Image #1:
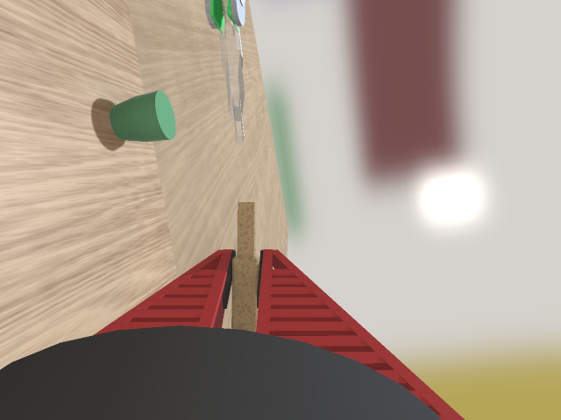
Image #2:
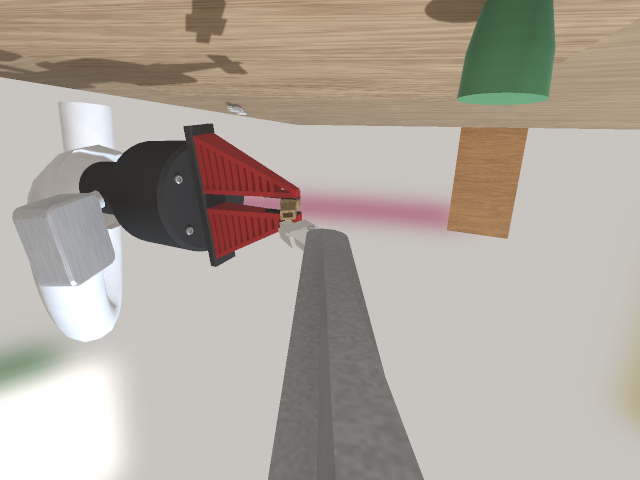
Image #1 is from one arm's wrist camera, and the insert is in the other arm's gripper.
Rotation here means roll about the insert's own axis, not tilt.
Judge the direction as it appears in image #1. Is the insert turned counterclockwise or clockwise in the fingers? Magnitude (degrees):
18.0° clockwise
